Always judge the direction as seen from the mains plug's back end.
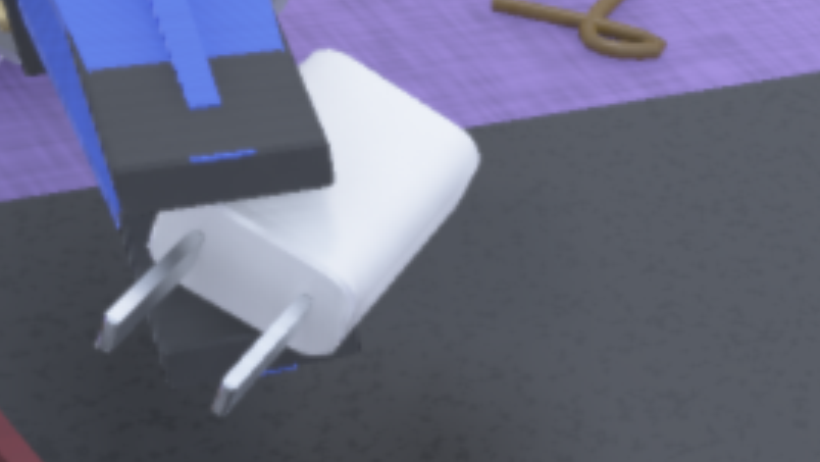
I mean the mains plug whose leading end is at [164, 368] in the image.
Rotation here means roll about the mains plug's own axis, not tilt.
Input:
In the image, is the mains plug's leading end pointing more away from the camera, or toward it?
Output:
toward
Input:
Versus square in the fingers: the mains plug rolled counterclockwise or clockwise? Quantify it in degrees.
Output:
22 degrees counterclockwise
